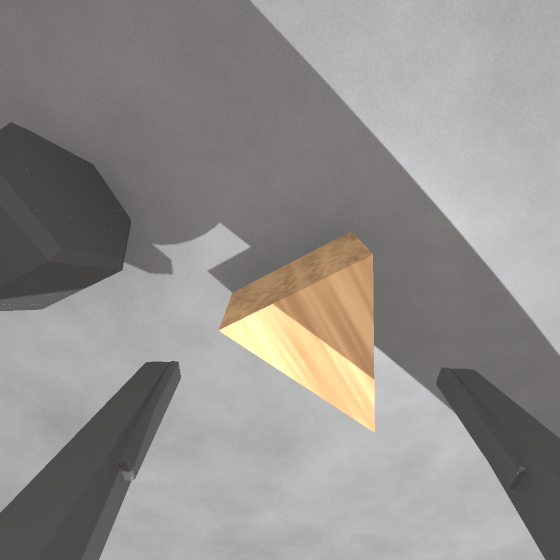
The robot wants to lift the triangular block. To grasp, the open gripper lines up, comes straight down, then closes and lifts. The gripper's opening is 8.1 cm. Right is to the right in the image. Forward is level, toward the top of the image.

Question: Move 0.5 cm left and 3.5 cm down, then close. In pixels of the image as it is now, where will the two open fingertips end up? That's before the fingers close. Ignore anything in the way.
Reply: [196, 313] and [385, 317]

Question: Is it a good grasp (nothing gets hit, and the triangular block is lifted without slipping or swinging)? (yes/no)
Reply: yes

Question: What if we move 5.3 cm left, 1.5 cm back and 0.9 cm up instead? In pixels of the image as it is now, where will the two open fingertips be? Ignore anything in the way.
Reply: [6, 429] and [270, 435]

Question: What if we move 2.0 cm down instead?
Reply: [198, 332] and [410, 337]

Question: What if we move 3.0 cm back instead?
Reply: [192, 433] and [418, 438]

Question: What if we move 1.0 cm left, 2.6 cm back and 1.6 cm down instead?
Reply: [179, 391] and [378, 395]
